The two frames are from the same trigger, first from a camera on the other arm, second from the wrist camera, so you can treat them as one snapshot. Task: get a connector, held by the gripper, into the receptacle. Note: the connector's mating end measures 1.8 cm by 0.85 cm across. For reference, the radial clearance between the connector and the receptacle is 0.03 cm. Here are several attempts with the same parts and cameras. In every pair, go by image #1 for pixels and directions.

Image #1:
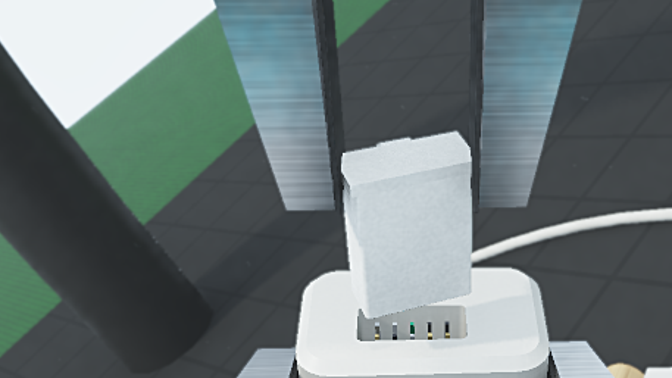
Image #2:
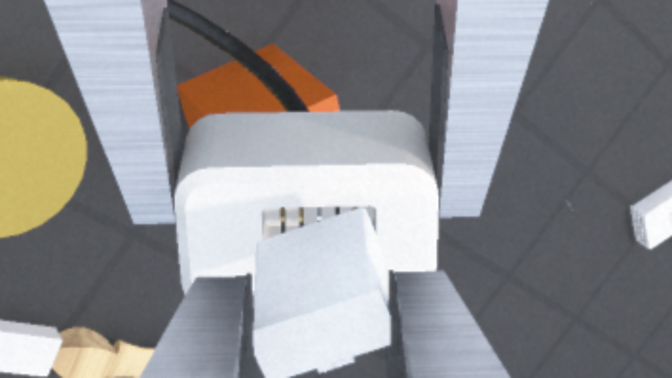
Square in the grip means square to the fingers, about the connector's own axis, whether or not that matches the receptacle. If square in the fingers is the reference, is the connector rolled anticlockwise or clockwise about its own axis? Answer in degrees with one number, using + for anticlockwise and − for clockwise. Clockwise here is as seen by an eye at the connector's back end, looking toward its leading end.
19

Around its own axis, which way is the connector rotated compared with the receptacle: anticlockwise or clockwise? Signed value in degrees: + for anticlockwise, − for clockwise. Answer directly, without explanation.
19

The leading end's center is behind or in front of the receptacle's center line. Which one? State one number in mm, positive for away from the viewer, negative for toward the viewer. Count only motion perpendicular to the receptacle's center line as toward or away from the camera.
-2
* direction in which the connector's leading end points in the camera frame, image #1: [-0.01, 0.76, 0.65]

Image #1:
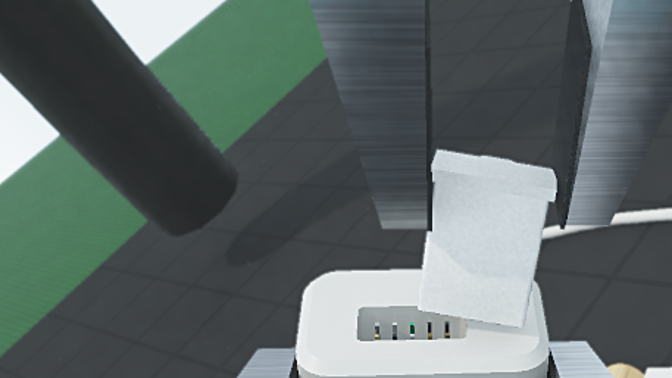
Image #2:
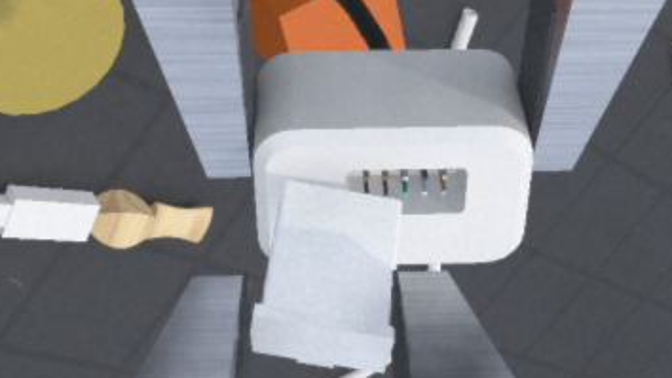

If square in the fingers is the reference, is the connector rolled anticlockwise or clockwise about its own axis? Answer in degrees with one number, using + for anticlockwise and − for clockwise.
-8

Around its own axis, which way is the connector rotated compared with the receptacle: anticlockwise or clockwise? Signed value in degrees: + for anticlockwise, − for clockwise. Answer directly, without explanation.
-9

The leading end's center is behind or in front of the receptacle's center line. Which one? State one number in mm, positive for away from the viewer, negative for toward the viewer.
1
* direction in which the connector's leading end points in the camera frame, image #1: [-0.15, 0.86, 0.49]

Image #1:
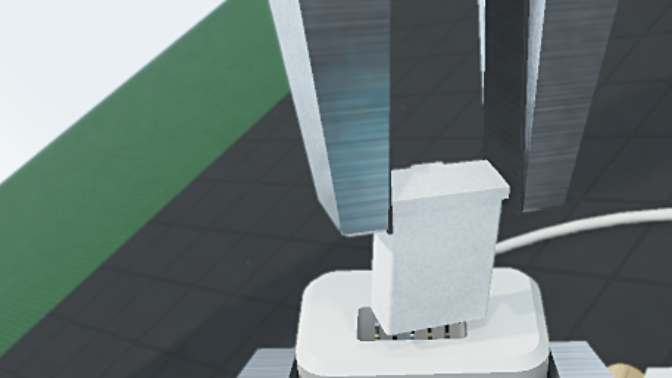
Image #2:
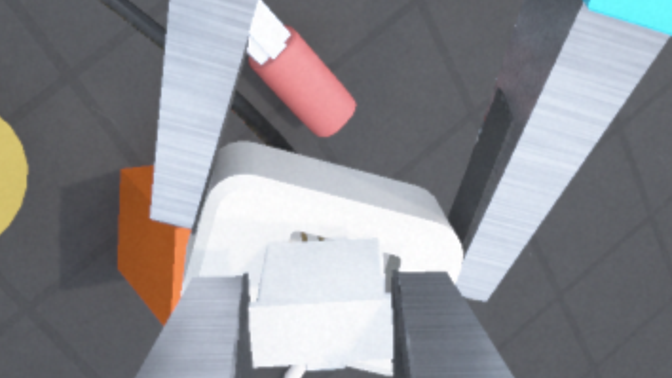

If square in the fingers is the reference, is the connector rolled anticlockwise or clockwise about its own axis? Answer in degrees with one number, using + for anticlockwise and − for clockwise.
3

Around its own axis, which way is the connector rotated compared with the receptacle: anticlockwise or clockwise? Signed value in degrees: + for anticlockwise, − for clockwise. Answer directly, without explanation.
20

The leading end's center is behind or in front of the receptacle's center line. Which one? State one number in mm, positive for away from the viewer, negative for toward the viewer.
-1
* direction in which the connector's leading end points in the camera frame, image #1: [-0.10, 0.80, 0.59]
